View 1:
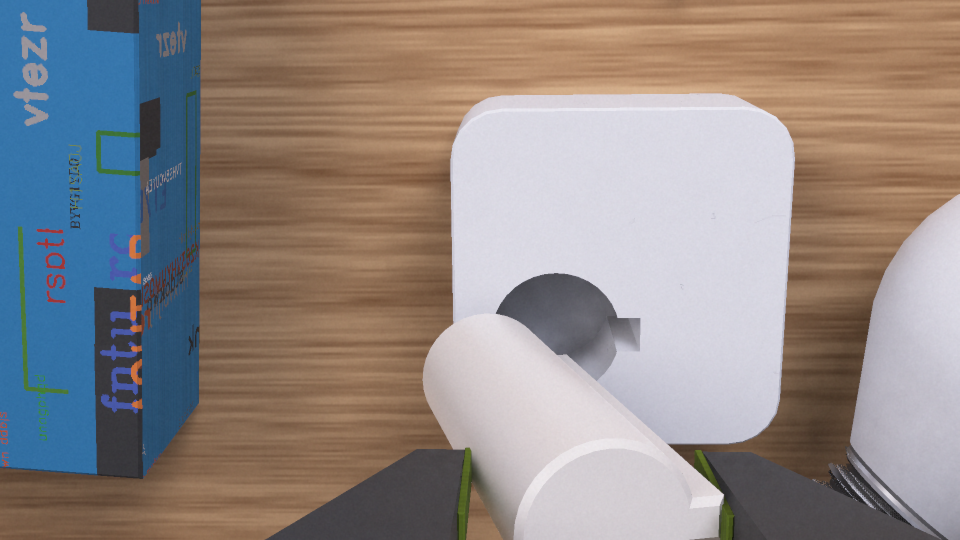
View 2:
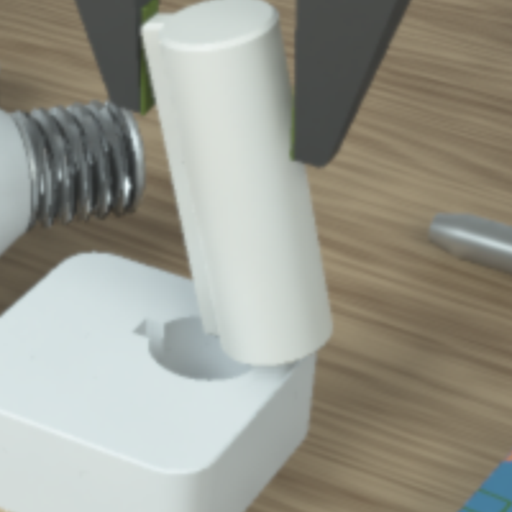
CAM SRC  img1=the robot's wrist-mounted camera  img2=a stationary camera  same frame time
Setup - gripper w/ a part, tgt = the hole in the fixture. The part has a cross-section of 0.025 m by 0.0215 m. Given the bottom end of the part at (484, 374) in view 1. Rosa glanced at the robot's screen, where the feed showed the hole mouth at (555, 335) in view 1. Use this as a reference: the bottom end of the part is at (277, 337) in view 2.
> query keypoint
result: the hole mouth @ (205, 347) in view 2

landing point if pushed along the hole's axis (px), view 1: (484, 367)
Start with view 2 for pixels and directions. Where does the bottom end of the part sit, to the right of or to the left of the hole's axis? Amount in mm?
13.5 mm right
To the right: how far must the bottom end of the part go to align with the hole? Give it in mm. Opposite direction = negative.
-13.5
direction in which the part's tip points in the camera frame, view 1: [-0.21, -0.18, 0.96]
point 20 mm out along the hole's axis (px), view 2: (212, 259)
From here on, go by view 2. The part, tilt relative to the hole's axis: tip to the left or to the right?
right
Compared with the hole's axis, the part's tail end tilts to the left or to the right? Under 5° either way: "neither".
left
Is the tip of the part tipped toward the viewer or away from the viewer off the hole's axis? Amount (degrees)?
2° toward
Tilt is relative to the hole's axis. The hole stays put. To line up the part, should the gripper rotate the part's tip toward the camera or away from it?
Rotate the tip 2° away from the camera.
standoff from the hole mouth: 3.4 mm
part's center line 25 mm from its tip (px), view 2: (255, 224)
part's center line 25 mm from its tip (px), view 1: (519, 419)
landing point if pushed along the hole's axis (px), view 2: (275, 352)
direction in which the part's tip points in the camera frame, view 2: [0.20, 0.86, 0.47]
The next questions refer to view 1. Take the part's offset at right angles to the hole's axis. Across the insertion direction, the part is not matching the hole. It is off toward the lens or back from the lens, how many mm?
Back from the lens, 5.6 mm.
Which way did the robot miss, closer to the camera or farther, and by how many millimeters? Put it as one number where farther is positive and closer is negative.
+5.6 mm
